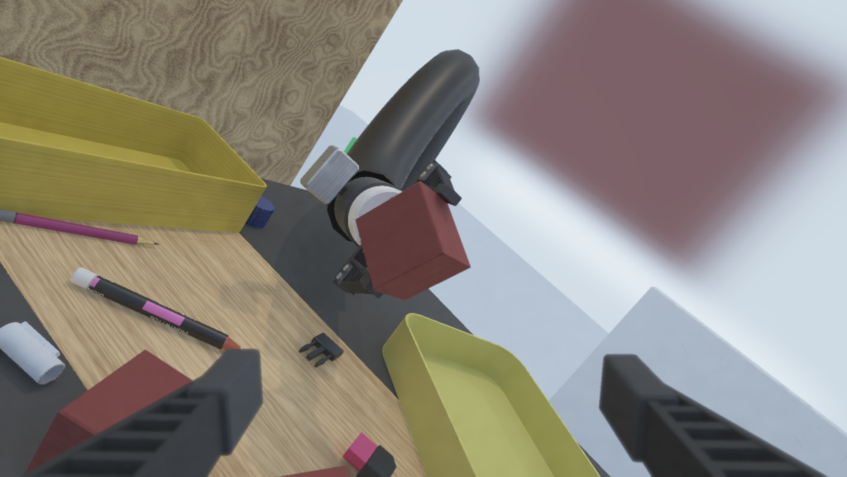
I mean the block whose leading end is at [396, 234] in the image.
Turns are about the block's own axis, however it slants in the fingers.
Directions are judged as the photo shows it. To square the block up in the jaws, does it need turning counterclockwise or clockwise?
counterclockwise
